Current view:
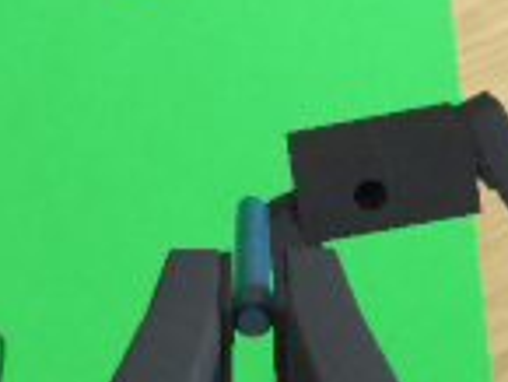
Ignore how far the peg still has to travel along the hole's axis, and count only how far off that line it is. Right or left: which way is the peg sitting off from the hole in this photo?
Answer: left

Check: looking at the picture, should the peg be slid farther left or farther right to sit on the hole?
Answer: Farther right

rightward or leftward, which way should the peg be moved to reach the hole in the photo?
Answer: rightward
